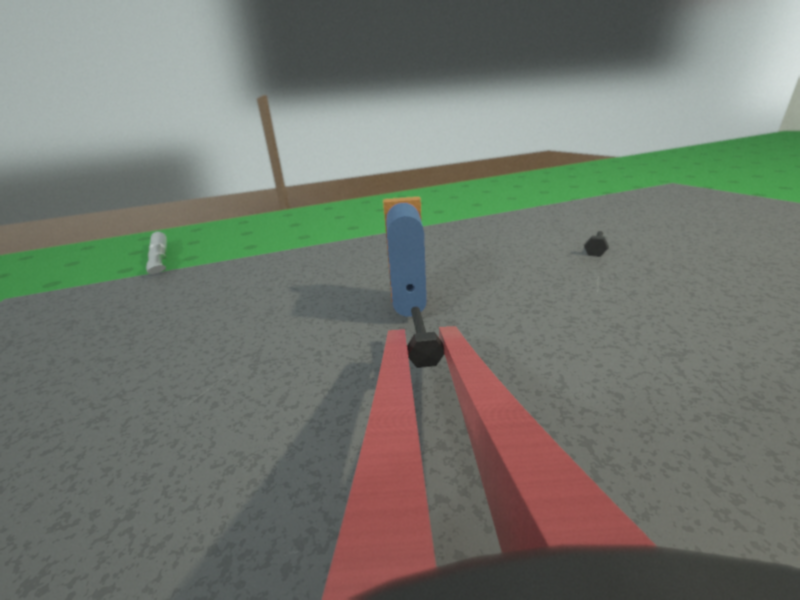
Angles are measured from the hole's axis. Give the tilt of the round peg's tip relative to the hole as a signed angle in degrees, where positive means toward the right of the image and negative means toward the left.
-3°
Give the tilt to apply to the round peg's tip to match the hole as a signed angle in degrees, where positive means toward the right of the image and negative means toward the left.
+3°
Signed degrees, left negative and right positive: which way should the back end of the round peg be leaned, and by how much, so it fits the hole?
-3°
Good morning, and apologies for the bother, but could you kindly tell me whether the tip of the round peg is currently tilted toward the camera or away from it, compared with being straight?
Toward
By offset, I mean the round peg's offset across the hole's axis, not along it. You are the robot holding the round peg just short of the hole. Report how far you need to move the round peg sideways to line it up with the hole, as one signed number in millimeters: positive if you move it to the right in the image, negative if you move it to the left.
-0.9 mm
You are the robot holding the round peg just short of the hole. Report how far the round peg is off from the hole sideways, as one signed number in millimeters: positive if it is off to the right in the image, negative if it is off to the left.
+0.9 mm
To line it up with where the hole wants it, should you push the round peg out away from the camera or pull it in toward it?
Pull in
